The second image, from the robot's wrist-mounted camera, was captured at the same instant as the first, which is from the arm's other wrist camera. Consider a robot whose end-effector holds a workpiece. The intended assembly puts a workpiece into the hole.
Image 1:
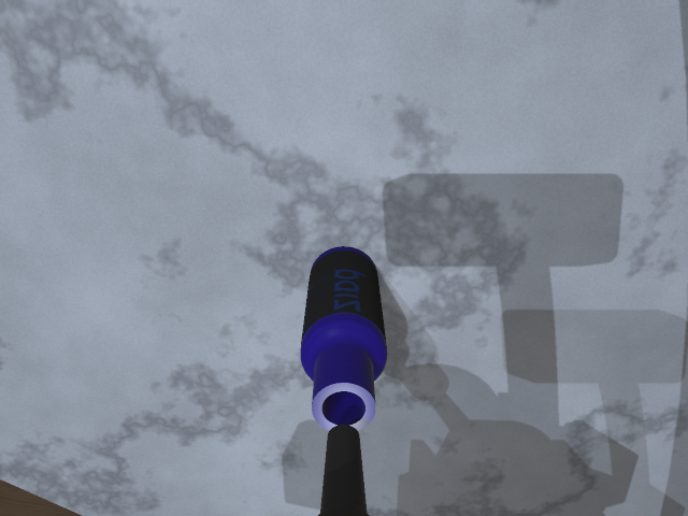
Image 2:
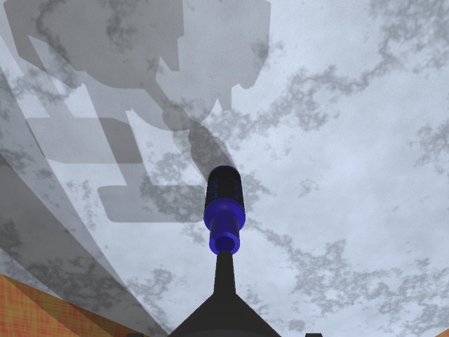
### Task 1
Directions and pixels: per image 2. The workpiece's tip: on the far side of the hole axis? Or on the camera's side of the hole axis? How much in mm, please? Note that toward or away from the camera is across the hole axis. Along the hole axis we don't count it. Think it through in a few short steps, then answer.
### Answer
Image 2: tip at (224, 256), hole at (224, 244)
Image 1: tip at (343, 437), hole at (343, 408)
Let g be the gap along the axis, d the offset away from image 2's camera, and s the offset to the right in image 2
s ≈ 0.1 mm
In image 2 it looks 5.7 mm out along the axis: 0.66 g + 0.76 d = 5.7
In image 1 it looks 6.7 mm out along the axis: 0.65 g - 0.76 d = 6.7
Solving: g = 9.5 mm, d = -0.7 mm
Final answer: 0.7 mm to the camera's side
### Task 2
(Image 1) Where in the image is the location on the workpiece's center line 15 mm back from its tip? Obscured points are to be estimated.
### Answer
(343, 485)
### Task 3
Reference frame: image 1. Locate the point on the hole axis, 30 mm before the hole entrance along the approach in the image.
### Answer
(343, 503)
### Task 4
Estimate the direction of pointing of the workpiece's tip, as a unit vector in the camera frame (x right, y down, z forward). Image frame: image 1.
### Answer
[0.00, -0.42, 0.91]
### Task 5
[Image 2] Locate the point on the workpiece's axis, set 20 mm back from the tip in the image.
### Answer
(224, 289)
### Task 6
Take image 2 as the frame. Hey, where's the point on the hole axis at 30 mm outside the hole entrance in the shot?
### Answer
(224, 291)
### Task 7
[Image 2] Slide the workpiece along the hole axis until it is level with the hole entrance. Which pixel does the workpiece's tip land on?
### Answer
(224, 243)
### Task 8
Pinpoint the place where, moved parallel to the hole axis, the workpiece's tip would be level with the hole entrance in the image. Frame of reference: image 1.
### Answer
(343, 410)
